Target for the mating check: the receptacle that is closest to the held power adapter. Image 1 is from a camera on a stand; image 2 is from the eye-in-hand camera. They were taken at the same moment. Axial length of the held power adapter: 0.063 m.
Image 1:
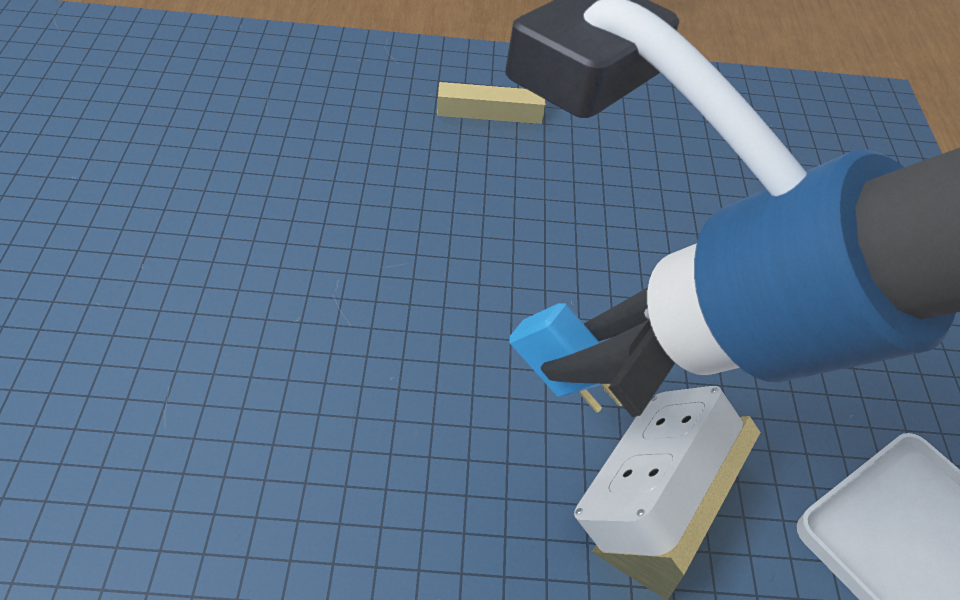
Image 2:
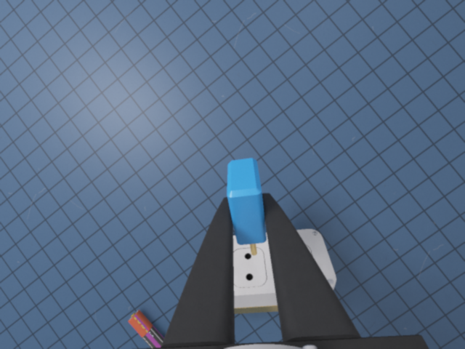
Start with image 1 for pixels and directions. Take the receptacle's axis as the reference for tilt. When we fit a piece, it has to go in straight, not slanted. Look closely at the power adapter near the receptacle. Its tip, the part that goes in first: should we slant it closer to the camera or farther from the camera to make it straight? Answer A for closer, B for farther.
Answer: B
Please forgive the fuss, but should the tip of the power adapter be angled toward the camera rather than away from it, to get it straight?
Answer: No
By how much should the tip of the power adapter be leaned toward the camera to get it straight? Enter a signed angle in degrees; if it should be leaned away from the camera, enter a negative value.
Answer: -5°
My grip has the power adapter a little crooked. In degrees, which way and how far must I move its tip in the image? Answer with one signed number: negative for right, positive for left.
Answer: 5°
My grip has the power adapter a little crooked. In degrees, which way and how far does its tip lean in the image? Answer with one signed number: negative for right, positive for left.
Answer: -5°
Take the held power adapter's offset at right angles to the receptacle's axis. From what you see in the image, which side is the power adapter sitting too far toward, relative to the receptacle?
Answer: The right
